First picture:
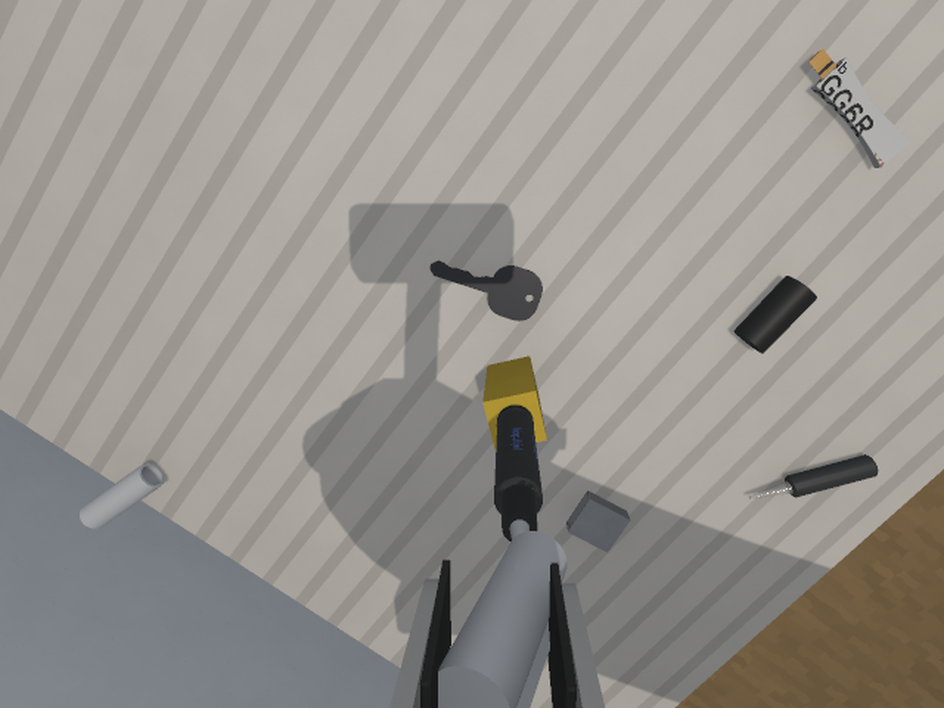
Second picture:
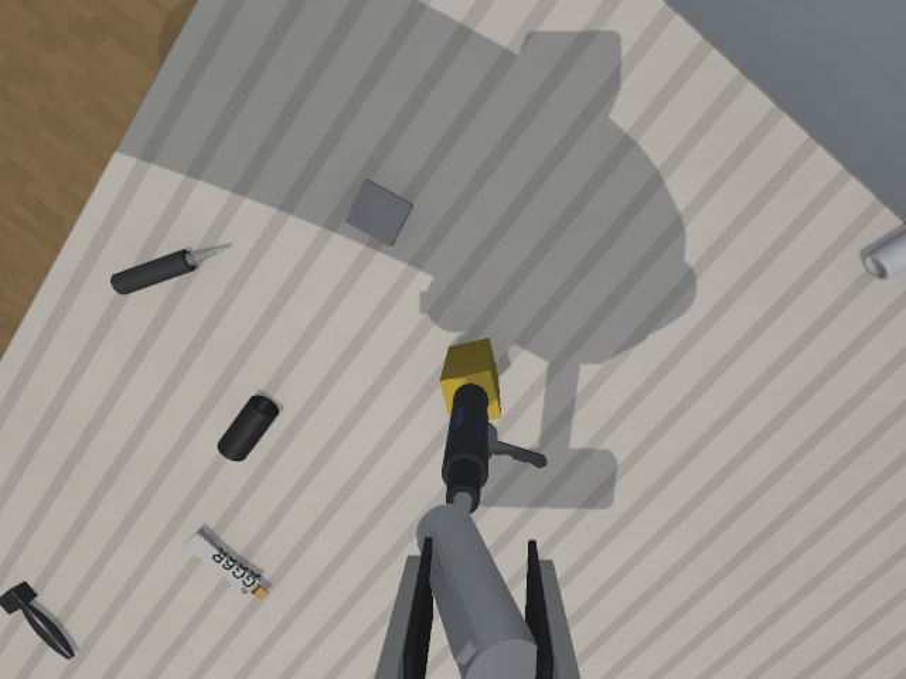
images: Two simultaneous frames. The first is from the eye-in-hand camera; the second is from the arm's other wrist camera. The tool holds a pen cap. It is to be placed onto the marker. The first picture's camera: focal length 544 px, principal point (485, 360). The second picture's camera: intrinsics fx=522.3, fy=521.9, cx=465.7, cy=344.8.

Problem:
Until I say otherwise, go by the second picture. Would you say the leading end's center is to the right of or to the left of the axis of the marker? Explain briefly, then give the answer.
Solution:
Leading end at (444, 529), marker at (461, 520)
Gap along the axis ≈ 3.4 mm
Pushed straight on, it lands at (445, 521)
Its miss has a component of 15.4 px to the left
Scale that way ≈ 3.69 px/mm
Offset = 15.4 / 3.69 = 4.2 mm
=> Left
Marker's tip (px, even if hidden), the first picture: (520, 550)
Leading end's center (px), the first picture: (537, 558)
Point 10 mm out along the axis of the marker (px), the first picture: (521, 575)
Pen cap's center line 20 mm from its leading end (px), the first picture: (513, 609)
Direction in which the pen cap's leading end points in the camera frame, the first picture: [0.35, -0.23, 0.91]
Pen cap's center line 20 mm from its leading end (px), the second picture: (465, 579)
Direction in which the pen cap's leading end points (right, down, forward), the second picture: [-0.28, -0.26, 0.92]
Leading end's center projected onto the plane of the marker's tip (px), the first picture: (536, 549)

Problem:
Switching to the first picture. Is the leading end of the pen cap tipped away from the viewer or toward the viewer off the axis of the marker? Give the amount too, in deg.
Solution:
Away, 2°

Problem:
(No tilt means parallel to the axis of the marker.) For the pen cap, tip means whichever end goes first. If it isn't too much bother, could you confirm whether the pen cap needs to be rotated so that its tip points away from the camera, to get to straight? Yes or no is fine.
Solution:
No
